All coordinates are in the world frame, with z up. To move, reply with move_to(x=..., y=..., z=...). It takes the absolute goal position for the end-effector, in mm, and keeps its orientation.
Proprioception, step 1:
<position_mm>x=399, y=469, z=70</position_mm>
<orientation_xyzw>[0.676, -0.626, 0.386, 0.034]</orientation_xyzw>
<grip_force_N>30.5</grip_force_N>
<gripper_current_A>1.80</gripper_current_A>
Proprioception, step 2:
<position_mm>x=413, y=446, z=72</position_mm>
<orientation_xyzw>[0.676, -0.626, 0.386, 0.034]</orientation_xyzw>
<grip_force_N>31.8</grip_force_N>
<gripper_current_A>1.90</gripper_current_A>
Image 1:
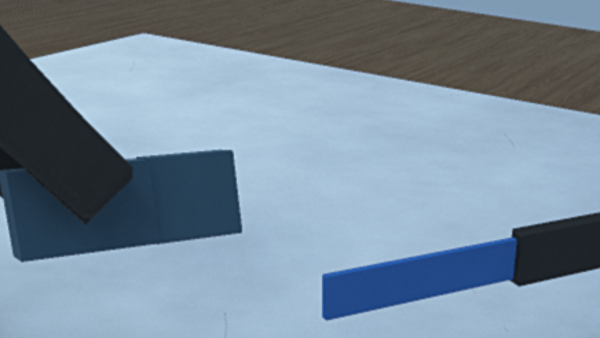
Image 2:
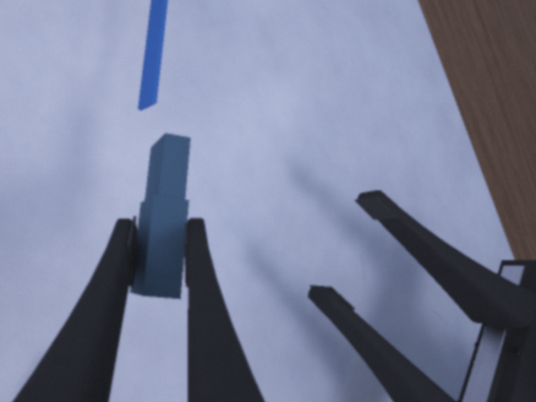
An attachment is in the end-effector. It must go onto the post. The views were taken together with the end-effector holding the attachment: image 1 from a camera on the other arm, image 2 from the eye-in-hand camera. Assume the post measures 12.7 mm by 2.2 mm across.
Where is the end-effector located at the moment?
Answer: x=413, y=446, z=72
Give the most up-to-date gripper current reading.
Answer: 1.90 A
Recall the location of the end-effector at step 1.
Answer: x=399, y=469, z=70
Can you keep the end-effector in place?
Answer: move_to(x=413, y=446, z=72)
